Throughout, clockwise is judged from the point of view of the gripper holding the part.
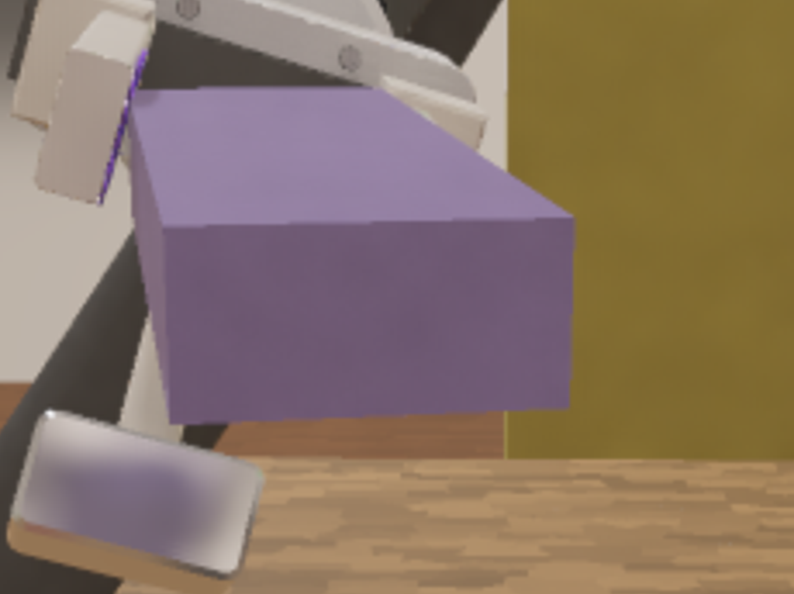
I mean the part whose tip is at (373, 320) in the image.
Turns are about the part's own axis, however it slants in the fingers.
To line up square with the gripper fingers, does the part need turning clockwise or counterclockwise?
counterclockwise
